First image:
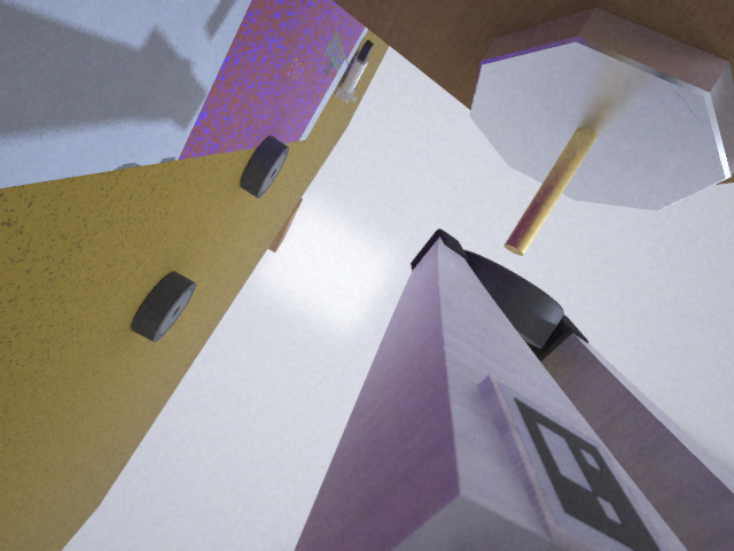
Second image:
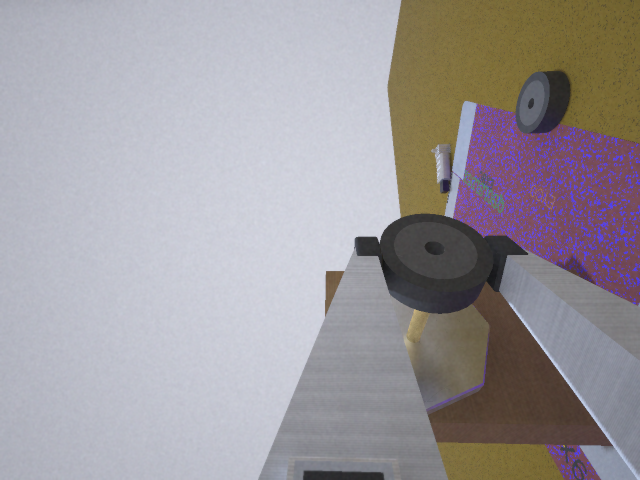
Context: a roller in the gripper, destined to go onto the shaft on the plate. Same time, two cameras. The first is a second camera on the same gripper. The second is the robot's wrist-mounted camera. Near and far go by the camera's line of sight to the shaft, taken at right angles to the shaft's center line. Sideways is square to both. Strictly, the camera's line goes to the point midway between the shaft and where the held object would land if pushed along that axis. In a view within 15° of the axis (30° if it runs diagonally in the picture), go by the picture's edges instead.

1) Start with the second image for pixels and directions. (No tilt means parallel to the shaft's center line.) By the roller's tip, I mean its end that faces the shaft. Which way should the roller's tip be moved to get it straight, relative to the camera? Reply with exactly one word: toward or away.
away

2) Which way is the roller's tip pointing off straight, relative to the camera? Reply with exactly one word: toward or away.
toward

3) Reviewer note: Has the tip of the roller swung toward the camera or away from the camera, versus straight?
The tip has swung 2° toward the camera.

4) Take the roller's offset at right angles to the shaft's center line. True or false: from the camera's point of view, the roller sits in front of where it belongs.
True

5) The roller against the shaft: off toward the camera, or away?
toward the camera

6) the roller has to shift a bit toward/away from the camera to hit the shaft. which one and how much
away, 2.0 mm

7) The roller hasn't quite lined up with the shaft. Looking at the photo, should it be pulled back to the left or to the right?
It should be pulled back to the right.

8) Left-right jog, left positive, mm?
-3.4 mm
